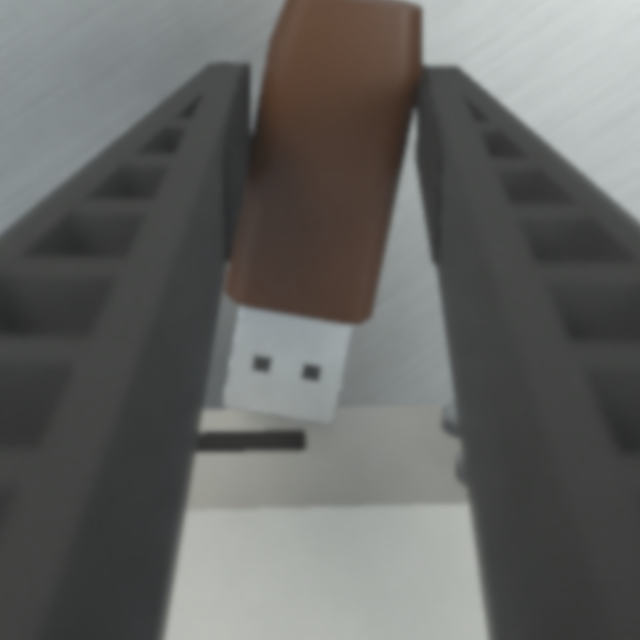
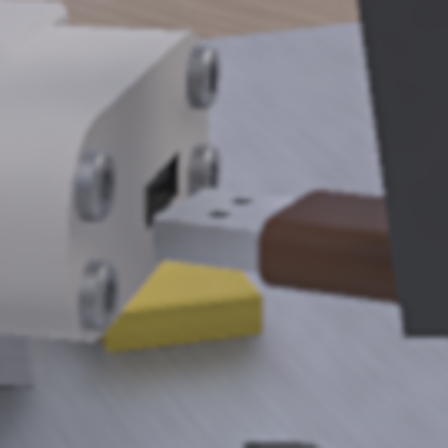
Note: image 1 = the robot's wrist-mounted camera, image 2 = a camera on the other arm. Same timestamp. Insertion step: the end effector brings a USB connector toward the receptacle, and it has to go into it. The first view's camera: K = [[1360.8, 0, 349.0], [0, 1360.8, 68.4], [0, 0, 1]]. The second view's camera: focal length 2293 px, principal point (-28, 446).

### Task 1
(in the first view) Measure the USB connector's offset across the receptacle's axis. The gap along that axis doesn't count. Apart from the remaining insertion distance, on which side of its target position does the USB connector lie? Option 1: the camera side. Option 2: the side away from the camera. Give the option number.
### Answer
2

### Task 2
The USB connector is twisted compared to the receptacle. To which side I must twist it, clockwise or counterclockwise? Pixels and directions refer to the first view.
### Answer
Counterclockwise

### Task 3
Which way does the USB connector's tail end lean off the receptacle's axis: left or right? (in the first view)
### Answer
Right

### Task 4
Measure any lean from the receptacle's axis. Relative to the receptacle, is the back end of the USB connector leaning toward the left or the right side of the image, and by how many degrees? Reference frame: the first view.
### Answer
Toward the right side, 10 degrees

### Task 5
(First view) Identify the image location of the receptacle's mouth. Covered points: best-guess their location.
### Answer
(247, 441)

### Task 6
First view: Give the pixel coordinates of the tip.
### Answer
(278, 407)

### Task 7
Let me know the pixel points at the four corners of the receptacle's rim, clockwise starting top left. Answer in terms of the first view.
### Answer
(189, 431), (305, 429), (306, 450), (187, 453)

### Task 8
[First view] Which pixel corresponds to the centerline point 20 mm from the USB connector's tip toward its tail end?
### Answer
(311, 233)

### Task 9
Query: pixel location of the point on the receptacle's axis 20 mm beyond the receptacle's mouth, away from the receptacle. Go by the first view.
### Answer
(246, 262)

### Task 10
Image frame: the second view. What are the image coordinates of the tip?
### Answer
(179, 223)

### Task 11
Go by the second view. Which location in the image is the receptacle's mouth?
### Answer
(162, 190)

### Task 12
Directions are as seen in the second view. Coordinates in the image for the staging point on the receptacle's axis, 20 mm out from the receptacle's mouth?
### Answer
(354, 203)

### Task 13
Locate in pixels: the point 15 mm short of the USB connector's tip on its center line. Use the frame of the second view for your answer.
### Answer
(316, 240)

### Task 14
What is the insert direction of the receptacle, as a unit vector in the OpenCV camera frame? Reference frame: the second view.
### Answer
[-0.93, -0.11, 0.34]

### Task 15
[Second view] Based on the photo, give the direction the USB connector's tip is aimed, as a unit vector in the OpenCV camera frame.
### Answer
[-0.86, -0.16, 0.49]

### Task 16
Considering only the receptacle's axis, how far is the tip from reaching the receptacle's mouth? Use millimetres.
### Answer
3 mm

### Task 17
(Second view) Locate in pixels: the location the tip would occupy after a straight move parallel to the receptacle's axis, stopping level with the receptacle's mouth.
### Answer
(153, 221)

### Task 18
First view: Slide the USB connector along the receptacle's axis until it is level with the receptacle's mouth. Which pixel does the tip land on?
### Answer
(278, 430)

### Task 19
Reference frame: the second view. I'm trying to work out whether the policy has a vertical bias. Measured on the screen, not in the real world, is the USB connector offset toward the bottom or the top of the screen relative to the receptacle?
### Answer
Bottom

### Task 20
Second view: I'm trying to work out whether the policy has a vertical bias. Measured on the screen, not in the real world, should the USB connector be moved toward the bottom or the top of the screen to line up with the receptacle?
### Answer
Top
